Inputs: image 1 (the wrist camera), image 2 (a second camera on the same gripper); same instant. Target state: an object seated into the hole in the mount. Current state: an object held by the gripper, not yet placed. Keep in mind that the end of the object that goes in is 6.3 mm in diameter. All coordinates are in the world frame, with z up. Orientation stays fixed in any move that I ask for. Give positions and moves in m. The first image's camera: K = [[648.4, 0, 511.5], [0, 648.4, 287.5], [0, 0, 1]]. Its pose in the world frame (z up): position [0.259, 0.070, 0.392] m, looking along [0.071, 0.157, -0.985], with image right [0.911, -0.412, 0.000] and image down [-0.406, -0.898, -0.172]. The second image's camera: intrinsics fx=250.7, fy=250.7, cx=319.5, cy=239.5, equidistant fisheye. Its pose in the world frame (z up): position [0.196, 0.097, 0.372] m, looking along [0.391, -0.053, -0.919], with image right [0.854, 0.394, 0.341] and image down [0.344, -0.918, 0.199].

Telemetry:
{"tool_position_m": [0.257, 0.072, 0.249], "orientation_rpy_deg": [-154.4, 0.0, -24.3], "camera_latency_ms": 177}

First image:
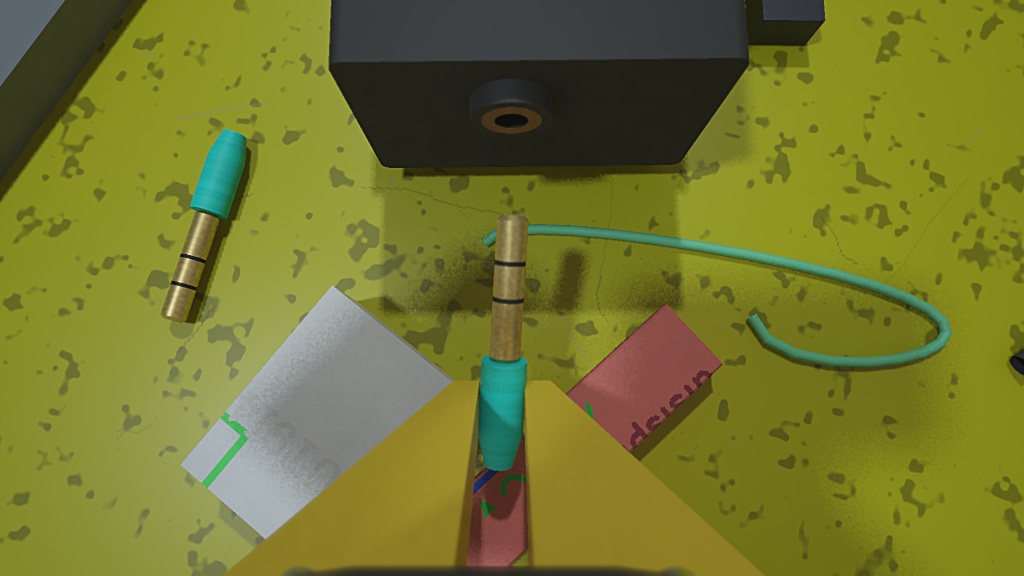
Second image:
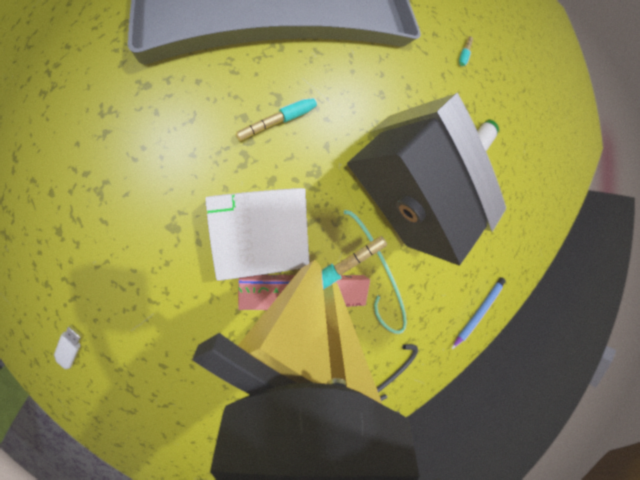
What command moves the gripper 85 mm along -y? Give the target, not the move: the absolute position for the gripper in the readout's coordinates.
[0.257, -0.013, 0.249]
